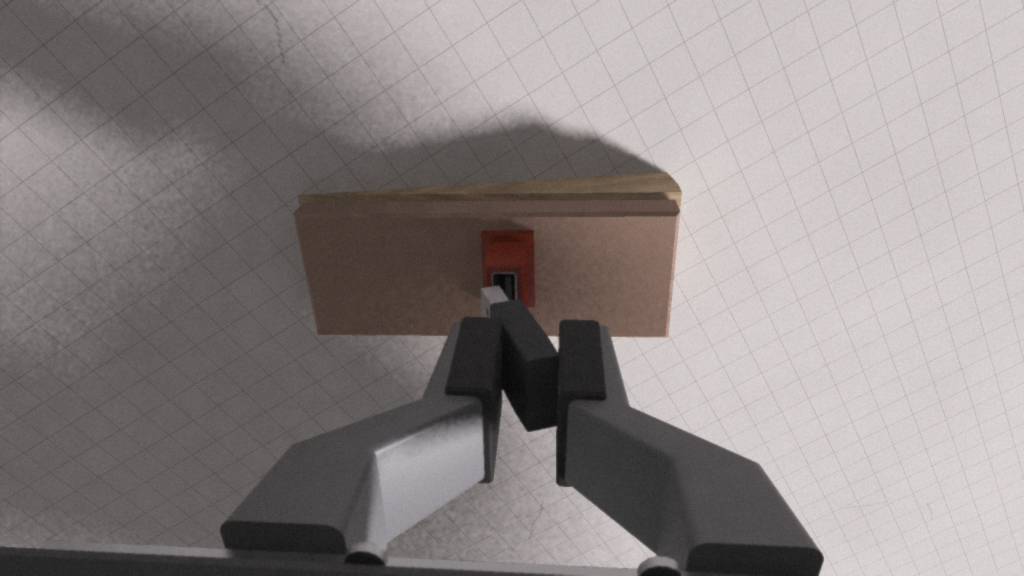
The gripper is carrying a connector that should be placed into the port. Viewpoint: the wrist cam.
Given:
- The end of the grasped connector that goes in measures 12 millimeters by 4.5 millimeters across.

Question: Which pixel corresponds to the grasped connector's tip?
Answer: (490, 309)
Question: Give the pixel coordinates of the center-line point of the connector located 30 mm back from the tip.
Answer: (533, 378)
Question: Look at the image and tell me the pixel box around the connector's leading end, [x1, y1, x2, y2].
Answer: [480, 285, 500, 333]
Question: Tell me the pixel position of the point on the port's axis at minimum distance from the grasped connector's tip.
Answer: (503, 304)
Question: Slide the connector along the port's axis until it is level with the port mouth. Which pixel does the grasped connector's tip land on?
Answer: (491, 302)
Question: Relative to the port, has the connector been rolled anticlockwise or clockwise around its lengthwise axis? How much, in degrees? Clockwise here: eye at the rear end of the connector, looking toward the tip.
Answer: Clockwise, 1.5 degrees
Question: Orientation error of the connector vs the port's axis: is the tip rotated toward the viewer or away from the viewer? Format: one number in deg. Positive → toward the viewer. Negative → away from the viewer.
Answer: -6.2
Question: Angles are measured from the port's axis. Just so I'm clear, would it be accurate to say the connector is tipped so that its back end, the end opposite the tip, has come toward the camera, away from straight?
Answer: Yes
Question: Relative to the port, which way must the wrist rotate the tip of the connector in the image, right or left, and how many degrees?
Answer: Right, 20.5 degrees
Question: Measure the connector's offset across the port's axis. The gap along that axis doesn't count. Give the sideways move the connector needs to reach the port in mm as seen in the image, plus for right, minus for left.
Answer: +2.8 mm
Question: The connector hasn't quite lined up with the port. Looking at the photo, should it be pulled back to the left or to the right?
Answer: It should be pulled back to the right.
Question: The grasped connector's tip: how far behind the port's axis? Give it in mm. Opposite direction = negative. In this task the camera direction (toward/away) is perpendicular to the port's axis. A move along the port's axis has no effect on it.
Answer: 1.9
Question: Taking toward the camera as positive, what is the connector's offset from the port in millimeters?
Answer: -1.9 mm
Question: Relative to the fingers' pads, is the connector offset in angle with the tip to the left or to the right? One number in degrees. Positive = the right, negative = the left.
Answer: -21.2
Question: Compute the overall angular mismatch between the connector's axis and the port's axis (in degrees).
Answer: 21.4 degrees
